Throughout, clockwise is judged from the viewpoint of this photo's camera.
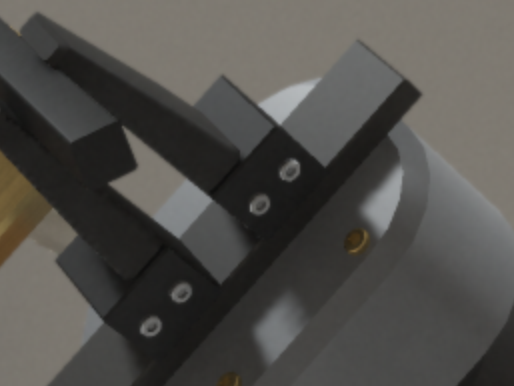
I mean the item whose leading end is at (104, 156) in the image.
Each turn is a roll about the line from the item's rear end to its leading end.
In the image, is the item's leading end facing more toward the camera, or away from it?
Toward
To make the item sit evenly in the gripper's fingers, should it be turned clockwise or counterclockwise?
Counterclockwise
